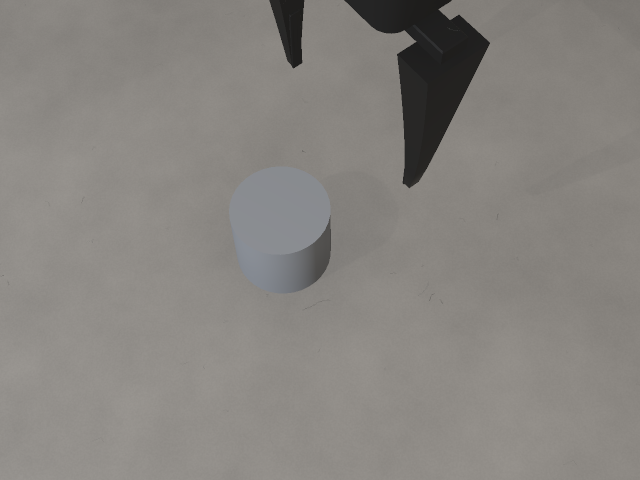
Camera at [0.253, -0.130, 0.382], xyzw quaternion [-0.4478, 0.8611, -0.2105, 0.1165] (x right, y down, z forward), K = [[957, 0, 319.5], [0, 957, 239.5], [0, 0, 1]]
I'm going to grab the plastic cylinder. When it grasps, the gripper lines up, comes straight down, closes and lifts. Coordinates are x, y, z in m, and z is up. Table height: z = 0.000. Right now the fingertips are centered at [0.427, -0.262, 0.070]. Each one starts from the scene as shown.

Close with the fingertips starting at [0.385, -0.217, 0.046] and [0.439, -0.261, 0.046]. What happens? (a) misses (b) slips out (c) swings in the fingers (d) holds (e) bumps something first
a

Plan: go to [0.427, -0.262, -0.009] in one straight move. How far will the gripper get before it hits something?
About 0.071 m

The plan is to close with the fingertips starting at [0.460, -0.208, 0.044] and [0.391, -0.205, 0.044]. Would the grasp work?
No

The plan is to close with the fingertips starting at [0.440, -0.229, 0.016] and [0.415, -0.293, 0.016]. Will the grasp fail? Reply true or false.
true

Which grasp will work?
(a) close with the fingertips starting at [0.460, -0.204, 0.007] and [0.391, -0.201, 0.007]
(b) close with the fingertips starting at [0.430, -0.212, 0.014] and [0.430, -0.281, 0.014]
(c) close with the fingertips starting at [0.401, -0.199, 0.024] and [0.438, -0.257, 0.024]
(c)

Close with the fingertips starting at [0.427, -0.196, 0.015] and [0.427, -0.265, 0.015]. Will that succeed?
Yes.
